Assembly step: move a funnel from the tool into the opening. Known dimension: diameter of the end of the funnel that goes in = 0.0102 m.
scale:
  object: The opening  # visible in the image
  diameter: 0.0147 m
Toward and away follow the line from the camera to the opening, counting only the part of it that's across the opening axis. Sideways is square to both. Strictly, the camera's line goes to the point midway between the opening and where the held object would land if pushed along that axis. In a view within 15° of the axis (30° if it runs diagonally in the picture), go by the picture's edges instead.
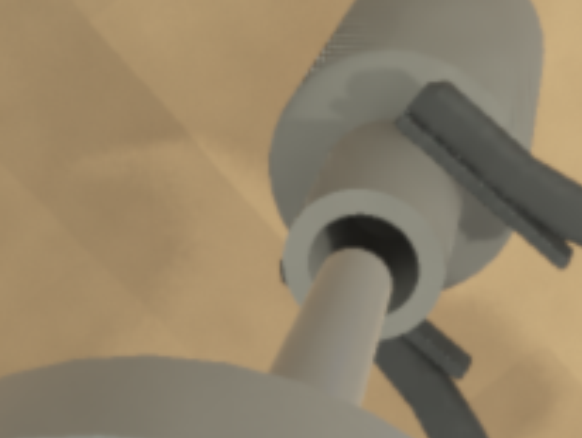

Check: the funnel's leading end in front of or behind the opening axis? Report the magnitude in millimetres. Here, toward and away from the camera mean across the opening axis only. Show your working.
Tip at [354, 283], opening at [363, 266]
Gap along the axis ≈ 28.6 mm
Pushed straight in, it lands at [388, 195]
Its miss has a component of 75.9 px toward the viewer
Scale that way ≈ 7.2 px/mm
Offset = 75.9 / 7.2 = 10.5 mm
Final answer: 10.5 mm in front
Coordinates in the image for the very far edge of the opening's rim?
[345, 314]
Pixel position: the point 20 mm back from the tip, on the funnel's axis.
[324, 362]
